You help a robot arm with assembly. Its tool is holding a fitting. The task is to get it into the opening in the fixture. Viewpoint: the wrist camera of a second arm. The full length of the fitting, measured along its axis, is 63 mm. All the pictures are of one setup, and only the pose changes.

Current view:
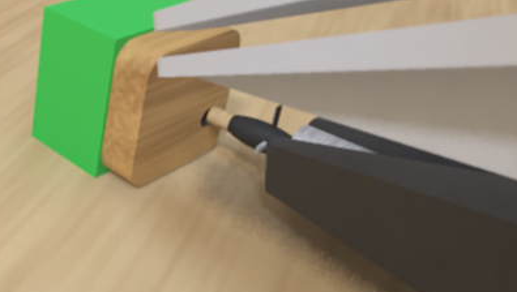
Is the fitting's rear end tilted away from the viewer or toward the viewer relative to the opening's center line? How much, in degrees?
Away, 4 deg
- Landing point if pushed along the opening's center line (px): (210, 113)
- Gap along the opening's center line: 0 mm

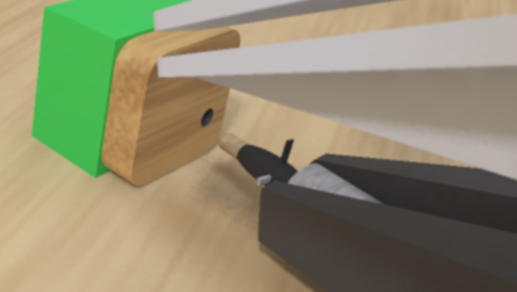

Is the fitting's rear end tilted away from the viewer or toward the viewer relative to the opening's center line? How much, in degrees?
Toward, 8 deg
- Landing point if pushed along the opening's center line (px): (194, 124)
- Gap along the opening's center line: 10 mm
